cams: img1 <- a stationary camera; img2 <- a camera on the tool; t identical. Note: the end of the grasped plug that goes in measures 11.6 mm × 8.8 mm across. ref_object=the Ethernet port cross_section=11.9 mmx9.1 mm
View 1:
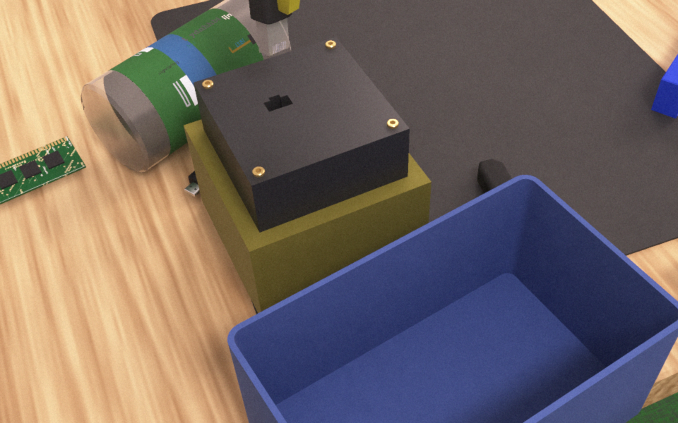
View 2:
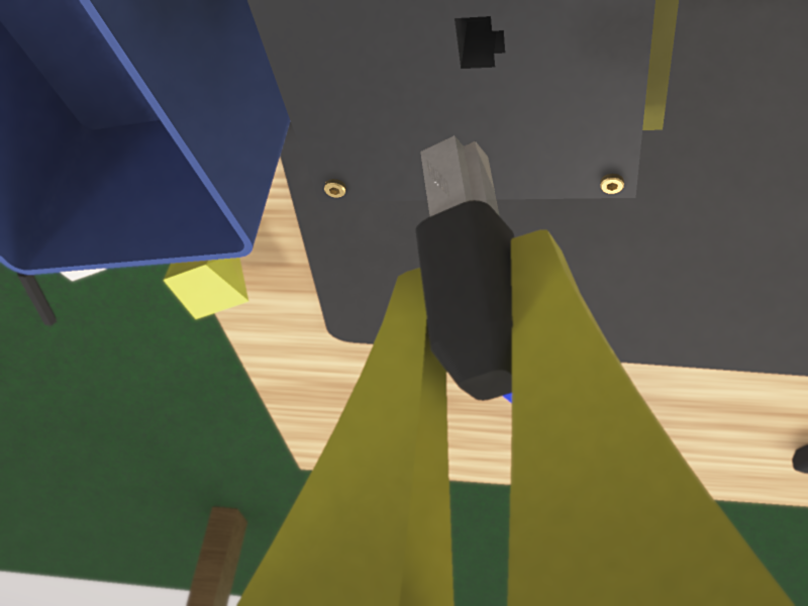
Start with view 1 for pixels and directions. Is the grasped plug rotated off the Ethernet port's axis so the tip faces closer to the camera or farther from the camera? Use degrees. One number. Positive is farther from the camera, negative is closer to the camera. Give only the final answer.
-13
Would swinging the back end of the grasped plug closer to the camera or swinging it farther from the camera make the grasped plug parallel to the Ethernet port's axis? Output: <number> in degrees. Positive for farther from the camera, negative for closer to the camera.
-13
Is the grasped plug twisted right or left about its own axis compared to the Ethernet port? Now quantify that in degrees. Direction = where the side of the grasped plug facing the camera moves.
21 degrees right
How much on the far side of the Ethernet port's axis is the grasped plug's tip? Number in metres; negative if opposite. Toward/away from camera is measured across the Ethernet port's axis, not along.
-0.0012
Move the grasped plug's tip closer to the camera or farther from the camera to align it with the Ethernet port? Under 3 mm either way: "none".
none
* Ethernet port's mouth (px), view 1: [278, 103]
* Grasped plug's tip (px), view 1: [274, 50]
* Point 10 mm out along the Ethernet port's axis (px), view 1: [276, 86]
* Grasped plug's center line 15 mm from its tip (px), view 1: [271, 16]
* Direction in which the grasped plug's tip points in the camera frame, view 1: [0.04, 0.82, 0.57]
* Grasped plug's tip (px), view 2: [453, 160]
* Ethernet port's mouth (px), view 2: [475, 43]
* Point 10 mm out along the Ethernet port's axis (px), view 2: [471, 77]
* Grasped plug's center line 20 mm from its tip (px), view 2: [469, 255]
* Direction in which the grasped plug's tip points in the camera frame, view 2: [-0.09, -0.85, 0.51]
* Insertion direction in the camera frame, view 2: [0.13, -0.82, 0.56]
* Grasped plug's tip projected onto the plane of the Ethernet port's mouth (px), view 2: [467, 47]
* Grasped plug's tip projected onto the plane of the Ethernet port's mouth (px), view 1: [281, 104]
